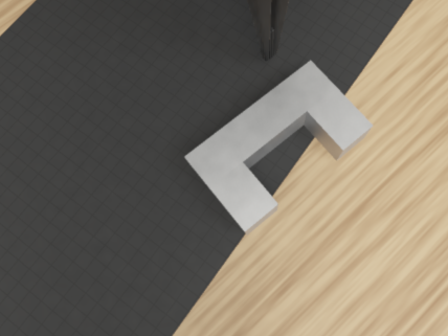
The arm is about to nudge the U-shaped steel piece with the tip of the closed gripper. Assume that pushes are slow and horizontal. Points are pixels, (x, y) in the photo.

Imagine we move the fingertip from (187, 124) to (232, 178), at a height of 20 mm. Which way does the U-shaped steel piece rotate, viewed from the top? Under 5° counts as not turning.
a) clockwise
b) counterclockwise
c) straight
b
